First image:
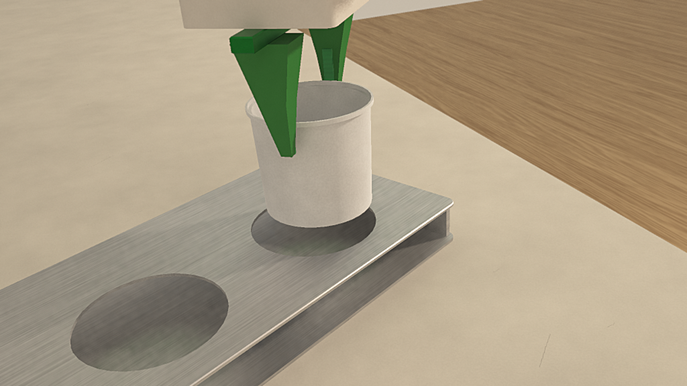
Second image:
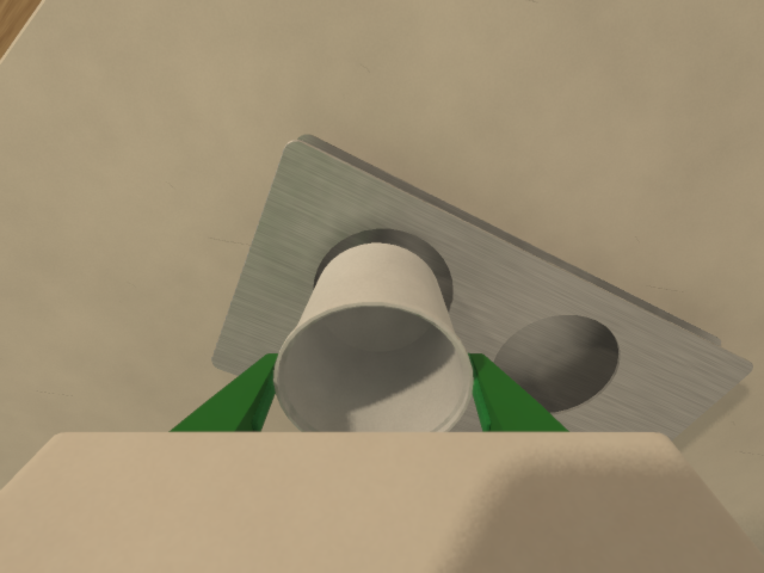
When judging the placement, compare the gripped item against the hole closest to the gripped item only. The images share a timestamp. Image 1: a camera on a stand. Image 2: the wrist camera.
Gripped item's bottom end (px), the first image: x=319, y=200
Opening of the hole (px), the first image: x=313, y=222
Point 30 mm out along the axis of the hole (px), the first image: x=307, y=168
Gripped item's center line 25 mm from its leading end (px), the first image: x=314, y=154
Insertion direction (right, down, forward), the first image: [0.07, 0.89, 0.45]
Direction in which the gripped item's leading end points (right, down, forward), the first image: [0.07, 0.89, 0.45]
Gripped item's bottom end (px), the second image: x=378, y=301
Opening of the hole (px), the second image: x=383, y=295
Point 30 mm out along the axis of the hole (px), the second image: x=382, y=333
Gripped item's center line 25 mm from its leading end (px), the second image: x=376, y=335
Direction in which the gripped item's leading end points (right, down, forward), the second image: [0.00, -0.45, 0.89]
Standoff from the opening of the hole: 11.4 mm
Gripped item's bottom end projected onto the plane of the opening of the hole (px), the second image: x=378, y=289
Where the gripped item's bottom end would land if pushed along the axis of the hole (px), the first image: x=321, y=221

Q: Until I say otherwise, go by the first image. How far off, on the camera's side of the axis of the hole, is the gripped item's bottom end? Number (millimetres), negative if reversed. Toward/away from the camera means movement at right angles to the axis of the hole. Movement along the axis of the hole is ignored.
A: -0.7

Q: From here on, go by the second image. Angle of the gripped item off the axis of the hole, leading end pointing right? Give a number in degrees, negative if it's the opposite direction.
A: -0.1
